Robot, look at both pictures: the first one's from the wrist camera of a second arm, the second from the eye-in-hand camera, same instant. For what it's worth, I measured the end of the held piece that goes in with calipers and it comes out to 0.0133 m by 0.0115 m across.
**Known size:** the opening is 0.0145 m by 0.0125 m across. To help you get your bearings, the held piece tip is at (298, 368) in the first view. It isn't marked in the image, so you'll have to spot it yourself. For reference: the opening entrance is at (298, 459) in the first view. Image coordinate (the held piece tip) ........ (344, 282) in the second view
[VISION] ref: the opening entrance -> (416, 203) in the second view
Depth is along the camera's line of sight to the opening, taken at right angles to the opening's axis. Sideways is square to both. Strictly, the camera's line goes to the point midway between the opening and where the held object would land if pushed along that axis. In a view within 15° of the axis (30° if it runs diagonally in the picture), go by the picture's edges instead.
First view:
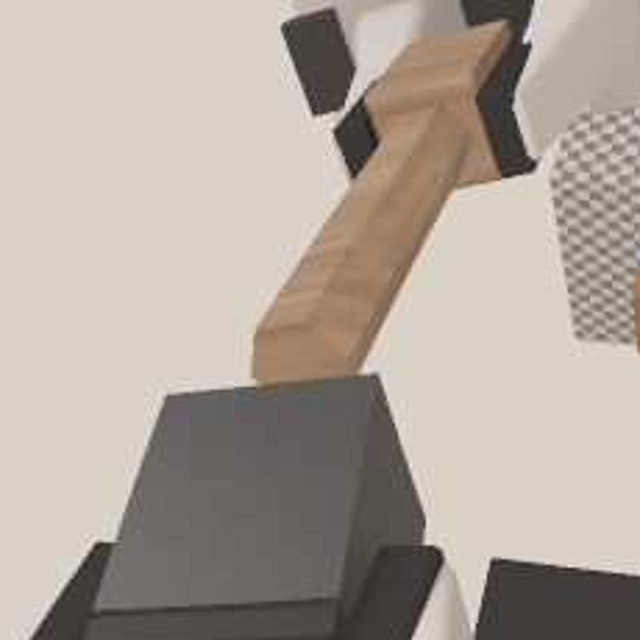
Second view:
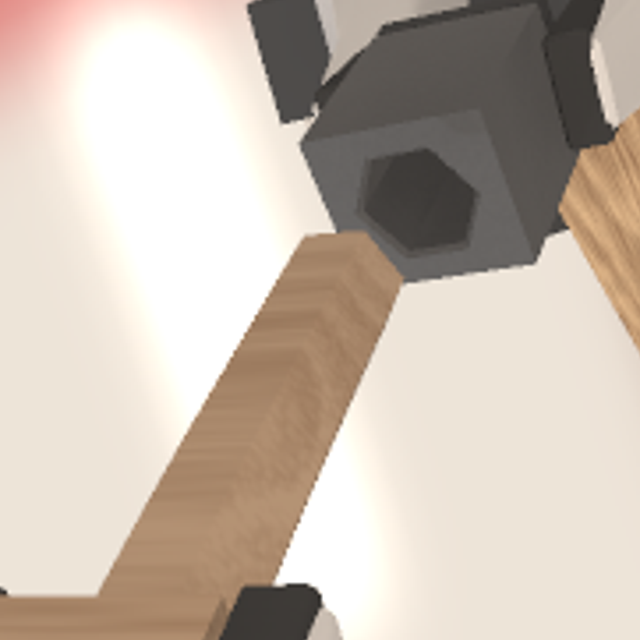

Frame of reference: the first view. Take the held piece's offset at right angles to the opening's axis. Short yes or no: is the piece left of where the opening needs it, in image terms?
Yes
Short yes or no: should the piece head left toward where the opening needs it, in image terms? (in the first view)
No
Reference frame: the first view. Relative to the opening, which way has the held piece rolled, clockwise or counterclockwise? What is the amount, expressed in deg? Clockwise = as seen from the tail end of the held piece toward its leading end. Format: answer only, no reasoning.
9 deg clockwise
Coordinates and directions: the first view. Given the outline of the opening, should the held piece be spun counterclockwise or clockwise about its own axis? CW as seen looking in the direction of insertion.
Counterclockwise
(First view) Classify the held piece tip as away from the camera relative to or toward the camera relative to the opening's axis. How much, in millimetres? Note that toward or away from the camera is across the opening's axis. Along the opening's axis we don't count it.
2.3 mm away
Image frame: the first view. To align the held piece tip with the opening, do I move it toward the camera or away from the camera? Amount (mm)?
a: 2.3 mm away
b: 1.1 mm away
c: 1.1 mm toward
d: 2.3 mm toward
d
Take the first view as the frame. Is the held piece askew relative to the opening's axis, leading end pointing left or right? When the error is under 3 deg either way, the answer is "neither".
Left
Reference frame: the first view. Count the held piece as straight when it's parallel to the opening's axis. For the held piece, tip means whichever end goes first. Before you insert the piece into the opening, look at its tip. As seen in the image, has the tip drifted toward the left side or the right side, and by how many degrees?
The left side, 9 degrees
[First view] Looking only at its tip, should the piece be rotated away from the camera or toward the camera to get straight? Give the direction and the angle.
Away from the camera, 2°
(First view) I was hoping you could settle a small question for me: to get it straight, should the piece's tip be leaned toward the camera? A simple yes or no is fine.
No
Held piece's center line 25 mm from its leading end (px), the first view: (361, 258)
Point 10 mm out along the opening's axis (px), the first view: (314, 394)
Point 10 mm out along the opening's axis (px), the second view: (390, 253)
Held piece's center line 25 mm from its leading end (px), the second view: (278, 410)
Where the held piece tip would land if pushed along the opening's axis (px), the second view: (389, 201)
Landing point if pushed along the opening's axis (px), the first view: (272, 468)
